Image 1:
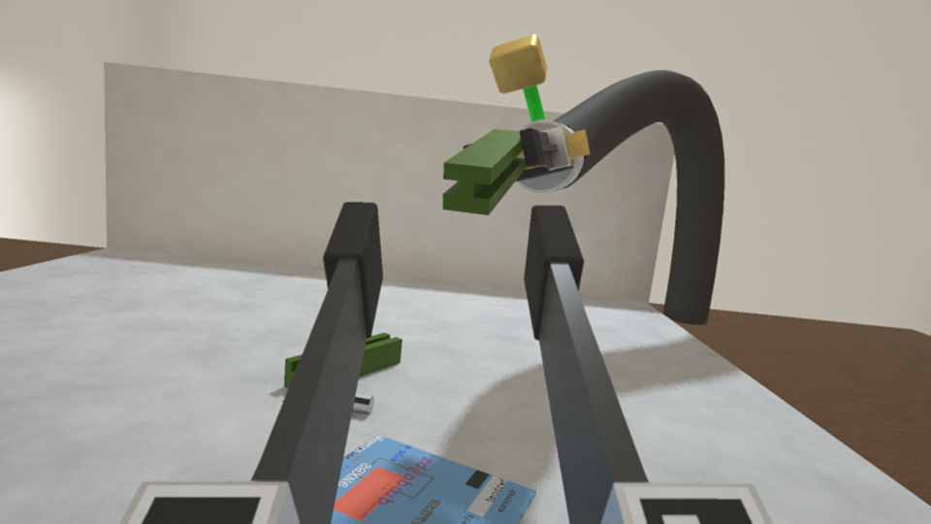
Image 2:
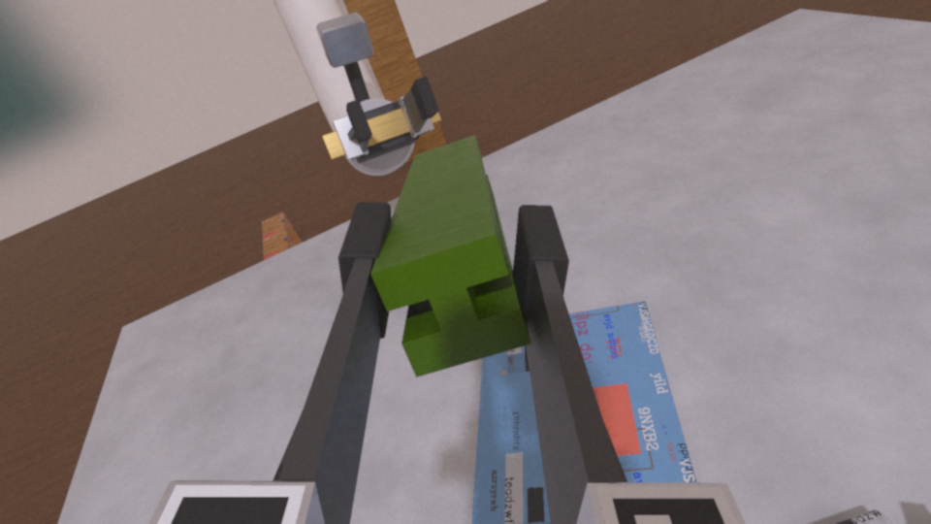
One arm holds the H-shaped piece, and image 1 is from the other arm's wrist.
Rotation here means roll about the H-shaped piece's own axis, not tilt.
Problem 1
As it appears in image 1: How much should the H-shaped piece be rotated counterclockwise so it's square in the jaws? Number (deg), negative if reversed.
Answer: 19.6
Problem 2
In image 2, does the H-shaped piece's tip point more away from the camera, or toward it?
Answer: Away
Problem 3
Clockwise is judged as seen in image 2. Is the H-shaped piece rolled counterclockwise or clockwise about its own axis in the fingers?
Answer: Counterclockwise
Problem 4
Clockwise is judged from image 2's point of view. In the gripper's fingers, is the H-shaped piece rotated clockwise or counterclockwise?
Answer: Counterclockwise
